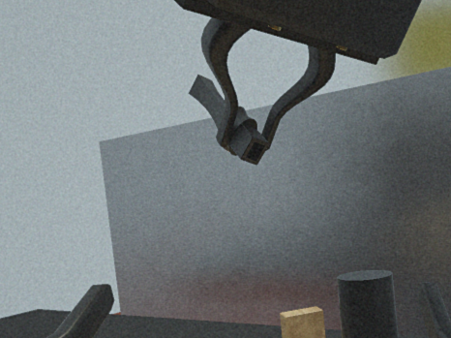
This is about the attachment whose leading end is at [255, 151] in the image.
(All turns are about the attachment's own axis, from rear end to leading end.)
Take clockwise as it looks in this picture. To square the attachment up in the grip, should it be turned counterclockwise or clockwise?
counterclockwise
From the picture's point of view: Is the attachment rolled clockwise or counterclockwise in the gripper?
clockwise
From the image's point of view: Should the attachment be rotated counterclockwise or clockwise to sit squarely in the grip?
counterclockwise
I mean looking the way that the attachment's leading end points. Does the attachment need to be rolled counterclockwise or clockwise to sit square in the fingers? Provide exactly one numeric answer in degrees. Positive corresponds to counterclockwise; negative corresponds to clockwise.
-13
